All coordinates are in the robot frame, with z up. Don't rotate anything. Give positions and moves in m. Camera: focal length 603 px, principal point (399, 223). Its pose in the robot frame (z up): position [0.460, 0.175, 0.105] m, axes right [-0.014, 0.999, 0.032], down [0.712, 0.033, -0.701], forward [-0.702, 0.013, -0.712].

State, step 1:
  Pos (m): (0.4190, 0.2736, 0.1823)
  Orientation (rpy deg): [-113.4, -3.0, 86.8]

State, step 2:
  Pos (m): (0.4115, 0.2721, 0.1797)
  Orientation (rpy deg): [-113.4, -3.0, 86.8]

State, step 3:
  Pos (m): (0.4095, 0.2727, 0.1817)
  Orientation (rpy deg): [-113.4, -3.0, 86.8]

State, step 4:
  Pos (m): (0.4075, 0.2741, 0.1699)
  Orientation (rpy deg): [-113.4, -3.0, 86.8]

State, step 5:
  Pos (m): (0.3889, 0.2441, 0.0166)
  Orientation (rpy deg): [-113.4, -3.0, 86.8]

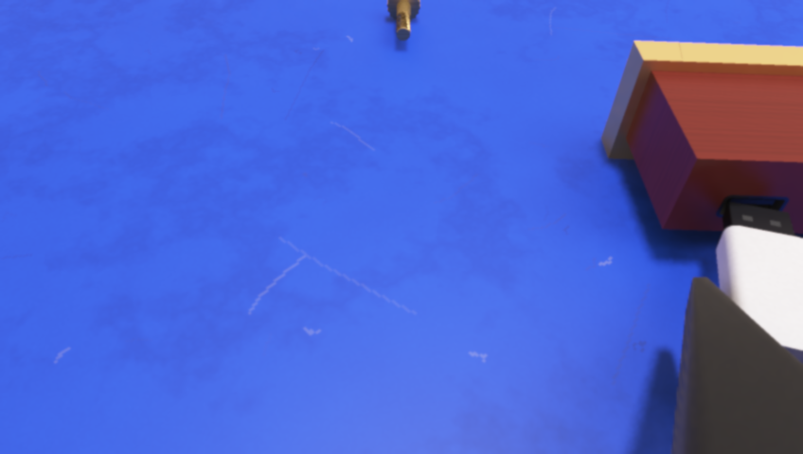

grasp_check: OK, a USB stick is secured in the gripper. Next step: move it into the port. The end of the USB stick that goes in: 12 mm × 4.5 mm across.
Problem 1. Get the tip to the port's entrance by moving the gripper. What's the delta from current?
(-0.0023, 0.0002, 0.0002)
